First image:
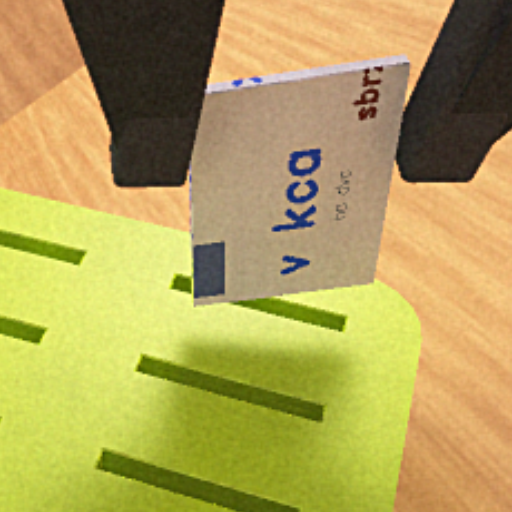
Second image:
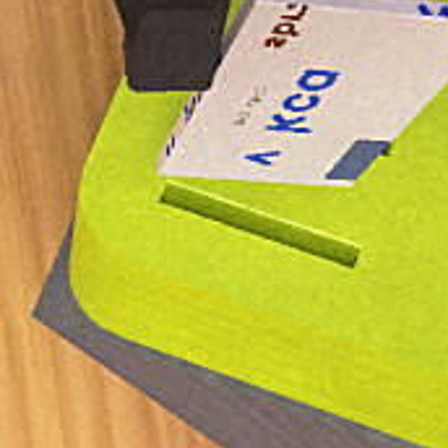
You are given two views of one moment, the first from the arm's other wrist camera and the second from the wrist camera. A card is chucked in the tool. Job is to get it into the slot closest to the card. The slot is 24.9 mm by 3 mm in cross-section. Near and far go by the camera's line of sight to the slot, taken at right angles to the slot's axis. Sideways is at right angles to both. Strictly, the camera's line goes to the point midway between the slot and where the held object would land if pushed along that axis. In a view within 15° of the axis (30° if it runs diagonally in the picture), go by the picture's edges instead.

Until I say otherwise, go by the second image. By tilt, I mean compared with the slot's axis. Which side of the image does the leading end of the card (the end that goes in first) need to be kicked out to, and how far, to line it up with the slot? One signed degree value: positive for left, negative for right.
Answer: -9°
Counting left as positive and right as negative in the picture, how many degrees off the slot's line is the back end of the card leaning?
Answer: -9°
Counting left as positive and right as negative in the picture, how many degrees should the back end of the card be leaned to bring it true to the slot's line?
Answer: 9°
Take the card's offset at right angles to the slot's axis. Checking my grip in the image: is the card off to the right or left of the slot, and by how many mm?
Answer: Left, 3.0 mm
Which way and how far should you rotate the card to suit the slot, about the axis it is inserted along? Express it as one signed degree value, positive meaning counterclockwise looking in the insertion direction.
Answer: -23°
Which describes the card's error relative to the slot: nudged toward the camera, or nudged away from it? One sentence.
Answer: It's nudged away from the camera.
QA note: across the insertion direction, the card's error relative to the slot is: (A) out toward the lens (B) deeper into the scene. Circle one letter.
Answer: B
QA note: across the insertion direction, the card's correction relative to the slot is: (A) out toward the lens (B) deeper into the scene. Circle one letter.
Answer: A
